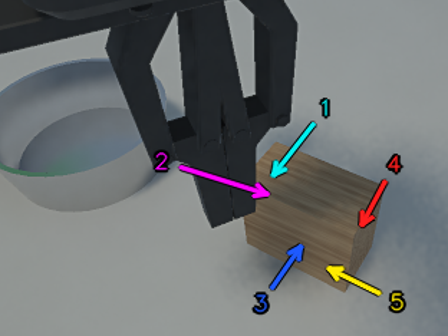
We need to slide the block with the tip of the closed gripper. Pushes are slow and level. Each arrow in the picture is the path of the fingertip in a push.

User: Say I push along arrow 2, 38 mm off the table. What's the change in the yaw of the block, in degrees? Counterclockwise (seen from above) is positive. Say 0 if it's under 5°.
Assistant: 0
